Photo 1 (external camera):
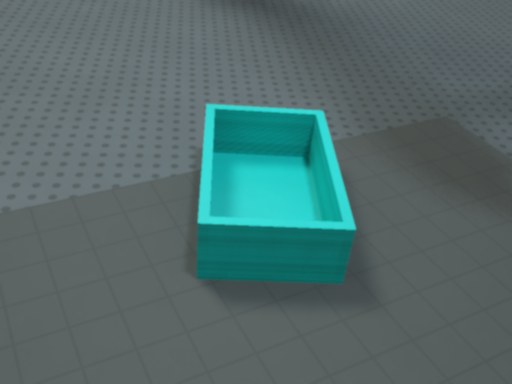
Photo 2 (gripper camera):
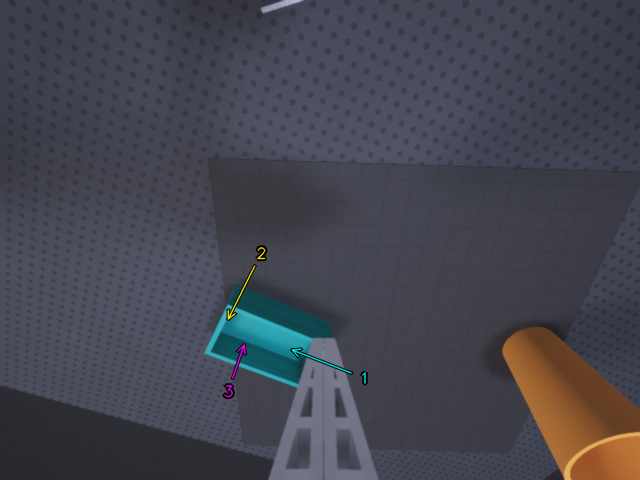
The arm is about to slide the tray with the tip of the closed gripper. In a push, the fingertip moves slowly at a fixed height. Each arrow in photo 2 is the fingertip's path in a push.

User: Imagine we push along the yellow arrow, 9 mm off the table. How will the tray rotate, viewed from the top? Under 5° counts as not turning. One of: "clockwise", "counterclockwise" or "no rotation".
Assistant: counterclockwise
